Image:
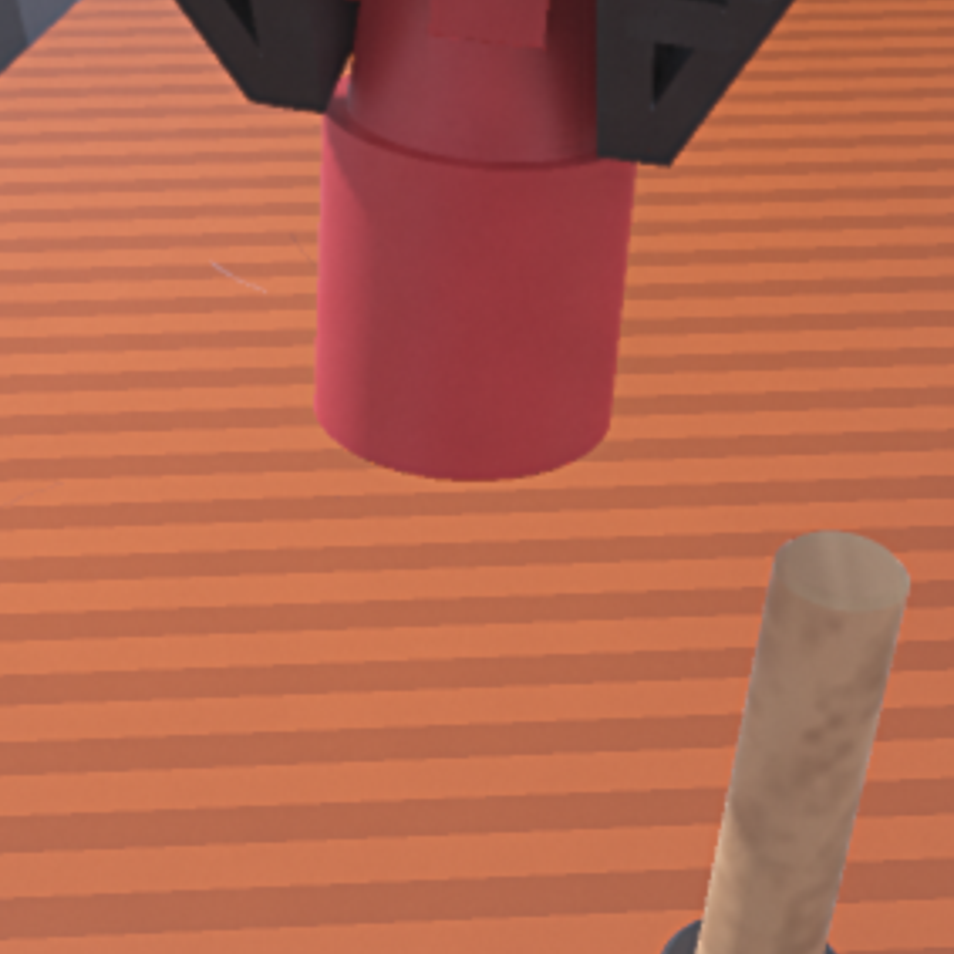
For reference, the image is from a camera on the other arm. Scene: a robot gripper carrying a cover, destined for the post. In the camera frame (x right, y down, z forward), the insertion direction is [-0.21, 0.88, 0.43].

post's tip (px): (843,563)
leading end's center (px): (465,410)
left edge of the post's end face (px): (785,554)
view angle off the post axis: 58 deg
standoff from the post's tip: 1.0 mm
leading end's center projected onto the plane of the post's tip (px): (463,423)
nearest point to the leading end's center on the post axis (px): (846,550)
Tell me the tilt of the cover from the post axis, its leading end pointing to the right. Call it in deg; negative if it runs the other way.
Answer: 2
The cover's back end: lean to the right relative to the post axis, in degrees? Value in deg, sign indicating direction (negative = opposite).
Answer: -2
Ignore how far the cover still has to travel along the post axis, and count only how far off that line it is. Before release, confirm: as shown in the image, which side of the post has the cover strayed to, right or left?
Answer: Left
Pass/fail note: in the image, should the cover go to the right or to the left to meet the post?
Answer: To the right
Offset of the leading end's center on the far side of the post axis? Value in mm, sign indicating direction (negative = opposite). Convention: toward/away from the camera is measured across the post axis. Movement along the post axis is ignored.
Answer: 11.5
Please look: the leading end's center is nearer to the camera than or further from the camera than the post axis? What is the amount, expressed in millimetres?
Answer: further, 11.5 mm
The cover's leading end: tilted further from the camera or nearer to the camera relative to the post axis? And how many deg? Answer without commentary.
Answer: 0 deg
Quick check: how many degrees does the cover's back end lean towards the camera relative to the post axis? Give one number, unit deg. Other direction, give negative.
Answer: 0
